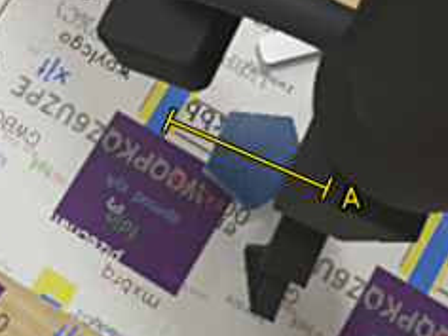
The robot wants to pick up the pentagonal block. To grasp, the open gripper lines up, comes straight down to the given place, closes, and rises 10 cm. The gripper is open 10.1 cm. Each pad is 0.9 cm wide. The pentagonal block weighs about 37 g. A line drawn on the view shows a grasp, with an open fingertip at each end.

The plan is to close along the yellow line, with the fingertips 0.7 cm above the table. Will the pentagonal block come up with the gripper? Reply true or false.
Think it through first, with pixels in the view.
Open fingertips: (169, 120) and (326, 188)
Way in: clear.
The fingers overlap it by 1.1 cm from their tips.
Width at the pads: 5.5 cm
Once gripped, the pads press on it head-on.
Weight: about 37 g
Center of mass: (255, 158), 0.3 cm horizontally from the middle of where it's gripped
The pads can hold that.
Answer: true
